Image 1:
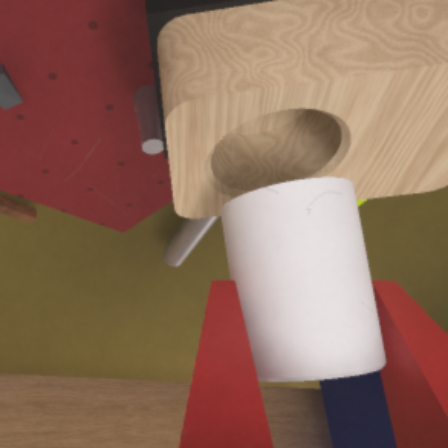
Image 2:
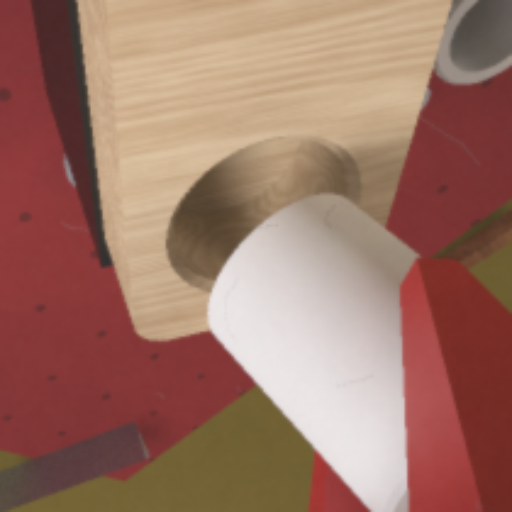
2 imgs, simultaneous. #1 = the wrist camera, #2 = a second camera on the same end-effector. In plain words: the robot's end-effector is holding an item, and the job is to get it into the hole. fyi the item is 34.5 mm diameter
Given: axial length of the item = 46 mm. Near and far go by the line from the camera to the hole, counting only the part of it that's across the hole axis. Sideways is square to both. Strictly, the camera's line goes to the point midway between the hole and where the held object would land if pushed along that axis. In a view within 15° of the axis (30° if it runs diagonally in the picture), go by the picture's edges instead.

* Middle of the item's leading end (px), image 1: [284, 200]
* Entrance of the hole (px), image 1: [275, 160]
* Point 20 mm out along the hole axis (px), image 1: [288, 221]
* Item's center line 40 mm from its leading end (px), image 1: [308, 349]
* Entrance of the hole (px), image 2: [264, 222]
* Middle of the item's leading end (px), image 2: [285, 274]
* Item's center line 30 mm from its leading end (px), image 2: [401, 384]
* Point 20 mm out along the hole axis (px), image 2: [303, 295]
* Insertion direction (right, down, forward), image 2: [-0.24, -0.76, 0.61]
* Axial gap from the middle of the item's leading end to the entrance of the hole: 14 mm
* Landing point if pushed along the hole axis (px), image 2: [258, 224]
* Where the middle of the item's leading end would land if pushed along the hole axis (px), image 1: [275, 158]
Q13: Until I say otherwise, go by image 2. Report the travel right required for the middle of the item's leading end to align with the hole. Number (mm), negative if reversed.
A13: 1
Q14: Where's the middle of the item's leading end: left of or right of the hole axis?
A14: Left
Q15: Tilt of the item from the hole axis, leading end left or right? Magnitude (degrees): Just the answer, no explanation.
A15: Left, 15°
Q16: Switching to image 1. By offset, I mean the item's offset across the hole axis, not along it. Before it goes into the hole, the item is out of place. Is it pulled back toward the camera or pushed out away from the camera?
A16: Pulled back
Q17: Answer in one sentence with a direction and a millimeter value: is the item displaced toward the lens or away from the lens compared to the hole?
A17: It is displaced 1 mm toward the lens.
